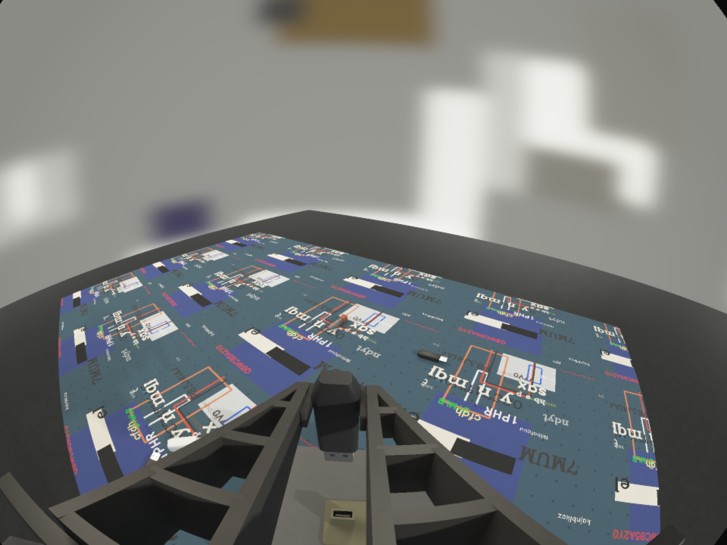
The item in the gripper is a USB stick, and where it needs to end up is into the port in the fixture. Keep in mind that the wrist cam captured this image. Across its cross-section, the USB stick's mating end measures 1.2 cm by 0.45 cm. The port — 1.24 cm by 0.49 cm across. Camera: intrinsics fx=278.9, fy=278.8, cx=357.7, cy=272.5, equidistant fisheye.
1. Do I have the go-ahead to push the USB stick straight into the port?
Yes. It's lined up and straight, so push it straight in.
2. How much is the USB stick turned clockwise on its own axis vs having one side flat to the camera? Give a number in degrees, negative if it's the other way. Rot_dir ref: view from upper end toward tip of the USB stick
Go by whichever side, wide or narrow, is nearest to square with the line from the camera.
6
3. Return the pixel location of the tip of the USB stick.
(339, 457)
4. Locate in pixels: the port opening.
(342, 514)
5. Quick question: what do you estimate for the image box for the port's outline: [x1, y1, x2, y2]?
[332, 510, 352, 517]
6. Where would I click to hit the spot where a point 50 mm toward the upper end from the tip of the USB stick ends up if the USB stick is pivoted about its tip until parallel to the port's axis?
(335, 378)
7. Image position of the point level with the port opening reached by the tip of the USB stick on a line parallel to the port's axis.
(342, 514)
